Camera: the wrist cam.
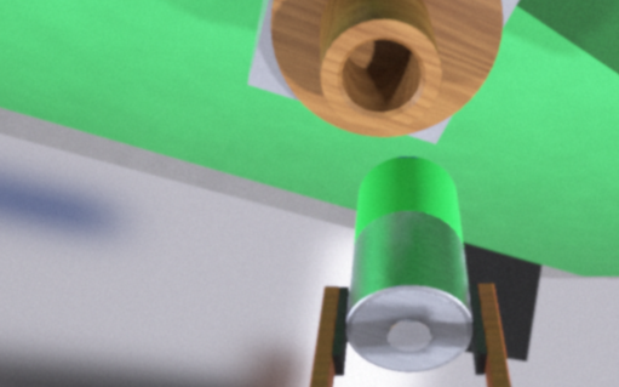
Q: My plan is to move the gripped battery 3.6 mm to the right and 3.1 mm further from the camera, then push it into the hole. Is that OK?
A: Not yet. That move goes the wrong way. Swing the gripped battery's back end 4 deg to the right and 10 deg further from the camera, pivoting on its tip. Move the gripped battery 3.6 mm to the left and 3.1 mm further from the camera. Then slide it straight in.
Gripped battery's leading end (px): [407, 199]
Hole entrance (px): [381, 80]
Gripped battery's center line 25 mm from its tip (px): [408, 246]
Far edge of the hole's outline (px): [386, 114]
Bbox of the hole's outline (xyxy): [342, 42, 421, 114]
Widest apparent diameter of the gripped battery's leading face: 98 px
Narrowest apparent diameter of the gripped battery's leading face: 82 px
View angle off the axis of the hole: 32 deg
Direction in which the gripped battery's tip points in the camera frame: [0.00, -0.69, 0.72]
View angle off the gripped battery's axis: 34 deg
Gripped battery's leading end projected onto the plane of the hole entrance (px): [389, 72]
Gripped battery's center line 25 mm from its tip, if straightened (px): [415, 255]
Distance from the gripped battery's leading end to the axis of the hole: 4.8 mm
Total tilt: 11 deg
